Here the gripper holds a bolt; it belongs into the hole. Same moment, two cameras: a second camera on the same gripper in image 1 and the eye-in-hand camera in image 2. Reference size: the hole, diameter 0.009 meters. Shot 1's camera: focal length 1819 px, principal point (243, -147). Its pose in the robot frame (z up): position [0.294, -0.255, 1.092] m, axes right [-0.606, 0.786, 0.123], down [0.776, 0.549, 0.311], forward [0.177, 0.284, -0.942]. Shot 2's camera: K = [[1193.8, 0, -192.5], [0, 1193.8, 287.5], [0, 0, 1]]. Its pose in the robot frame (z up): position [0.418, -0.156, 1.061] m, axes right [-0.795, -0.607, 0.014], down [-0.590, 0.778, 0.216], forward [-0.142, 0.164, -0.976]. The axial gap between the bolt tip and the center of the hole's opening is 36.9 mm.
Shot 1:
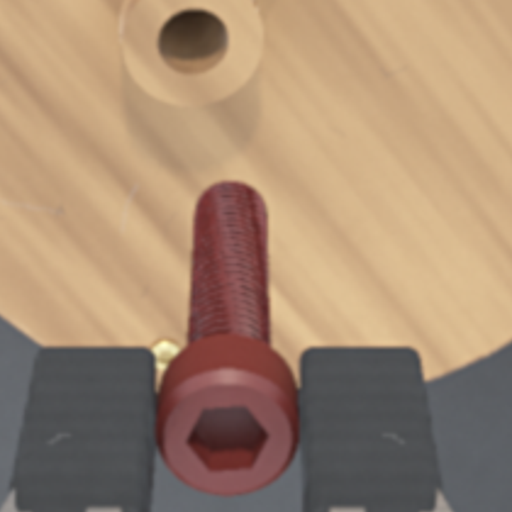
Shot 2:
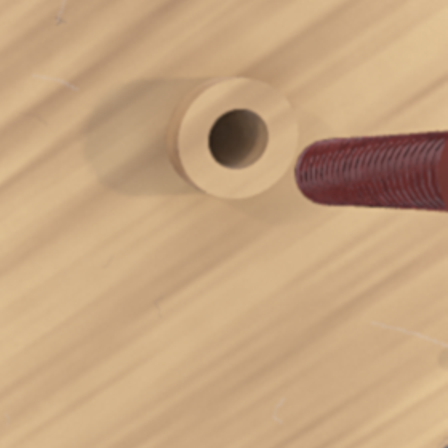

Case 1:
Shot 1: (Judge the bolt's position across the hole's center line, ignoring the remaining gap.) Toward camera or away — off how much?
3 mm away from the camera.

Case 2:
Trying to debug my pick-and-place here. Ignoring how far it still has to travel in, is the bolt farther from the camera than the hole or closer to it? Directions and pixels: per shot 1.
Farther

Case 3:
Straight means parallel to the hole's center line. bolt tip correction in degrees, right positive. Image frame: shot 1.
-7

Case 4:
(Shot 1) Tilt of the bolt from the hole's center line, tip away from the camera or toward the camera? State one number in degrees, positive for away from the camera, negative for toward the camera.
3
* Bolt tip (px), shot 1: (230, 212)
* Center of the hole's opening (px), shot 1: (193, 41)
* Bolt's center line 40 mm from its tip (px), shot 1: (227, 436)
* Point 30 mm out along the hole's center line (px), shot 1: (220, 154)
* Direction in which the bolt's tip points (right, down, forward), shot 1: [0.00, -0.29, 0.96]
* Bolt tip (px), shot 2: (325, 172)
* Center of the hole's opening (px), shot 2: (238, 139)
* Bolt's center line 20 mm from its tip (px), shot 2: (419, 171)
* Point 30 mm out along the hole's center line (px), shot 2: (327, 162)
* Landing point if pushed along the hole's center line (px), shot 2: (216, 141)
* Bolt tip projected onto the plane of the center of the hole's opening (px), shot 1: (196, 65)

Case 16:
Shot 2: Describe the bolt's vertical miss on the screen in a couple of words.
Too far down

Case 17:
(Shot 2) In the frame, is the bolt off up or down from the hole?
down

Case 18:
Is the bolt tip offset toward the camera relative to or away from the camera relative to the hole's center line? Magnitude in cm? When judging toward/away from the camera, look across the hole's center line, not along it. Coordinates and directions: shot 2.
Toward, 0.3 cm

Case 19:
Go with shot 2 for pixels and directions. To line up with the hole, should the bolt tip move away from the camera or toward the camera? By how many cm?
Away, 0.3 cm
